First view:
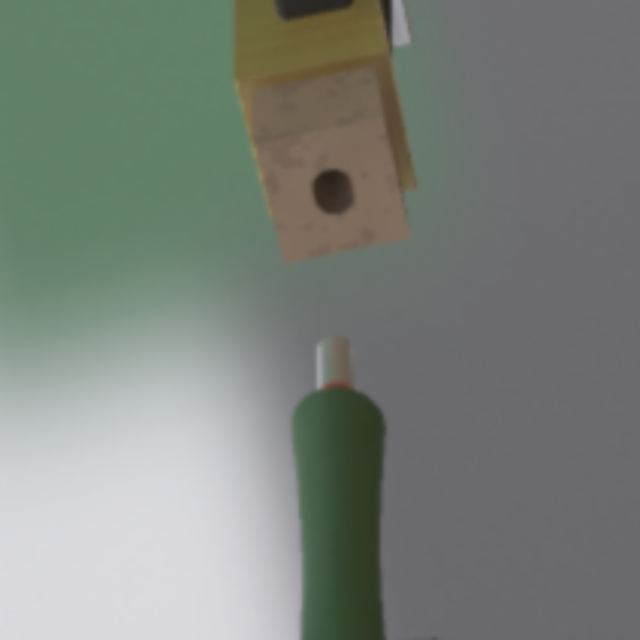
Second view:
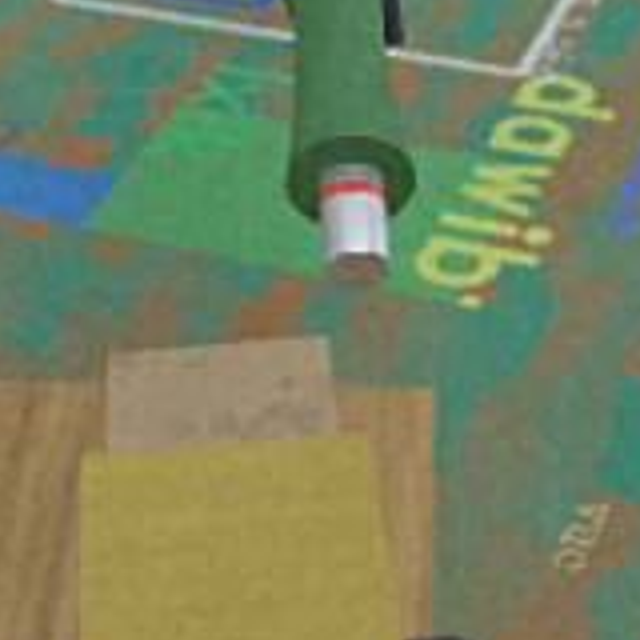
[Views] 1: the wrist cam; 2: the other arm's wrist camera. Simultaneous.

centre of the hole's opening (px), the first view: (333, 192)
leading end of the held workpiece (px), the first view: (336, 354)
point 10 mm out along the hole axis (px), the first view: (339, 250)
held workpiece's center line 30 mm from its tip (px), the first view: (342, 613)
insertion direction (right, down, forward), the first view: [-0.05, -0.41, 0.91]
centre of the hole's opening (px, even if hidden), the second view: (223, 424)
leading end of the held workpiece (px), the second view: (357, 270)
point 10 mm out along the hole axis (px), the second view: (216, 325)
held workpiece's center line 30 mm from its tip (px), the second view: (338, 25)
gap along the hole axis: 11.7 mm
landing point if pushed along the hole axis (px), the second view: (376, 381)
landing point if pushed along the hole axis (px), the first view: (329, 281)

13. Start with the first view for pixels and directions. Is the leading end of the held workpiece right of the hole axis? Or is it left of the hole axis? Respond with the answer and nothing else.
left

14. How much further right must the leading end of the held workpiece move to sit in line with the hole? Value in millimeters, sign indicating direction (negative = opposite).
1.2

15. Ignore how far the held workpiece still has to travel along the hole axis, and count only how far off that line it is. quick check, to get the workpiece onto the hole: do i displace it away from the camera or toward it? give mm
toward the camera, 10.3 mm

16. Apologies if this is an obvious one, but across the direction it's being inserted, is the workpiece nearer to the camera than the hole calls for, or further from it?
further

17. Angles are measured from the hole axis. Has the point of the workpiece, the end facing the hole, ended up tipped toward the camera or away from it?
Toward the camera

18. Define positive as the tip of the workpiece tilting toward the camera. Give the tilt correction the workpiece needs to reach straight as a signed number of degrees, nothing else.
-3

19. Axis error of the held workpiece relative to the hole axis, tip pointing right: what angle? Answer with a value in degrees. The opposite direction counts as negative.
3
